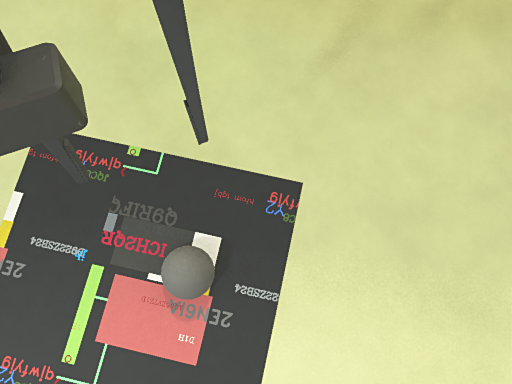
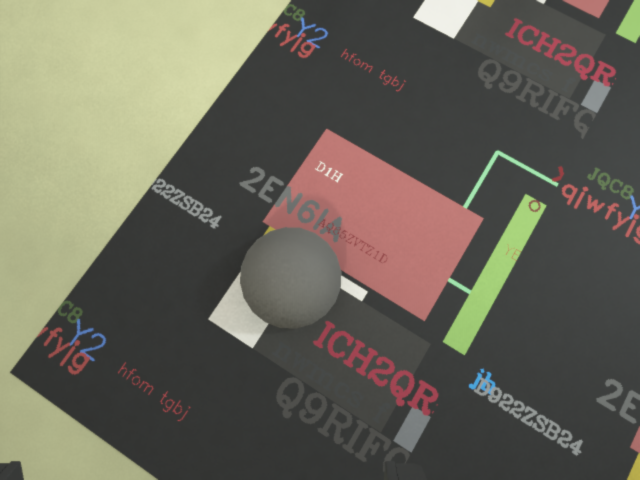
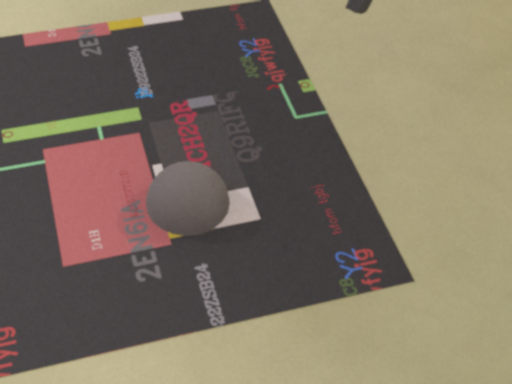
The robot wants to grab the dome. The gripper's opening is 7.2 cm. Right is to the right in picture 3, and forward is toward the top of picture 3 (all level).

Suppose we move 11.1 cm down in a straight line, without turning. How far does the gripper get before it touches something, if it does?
All the way
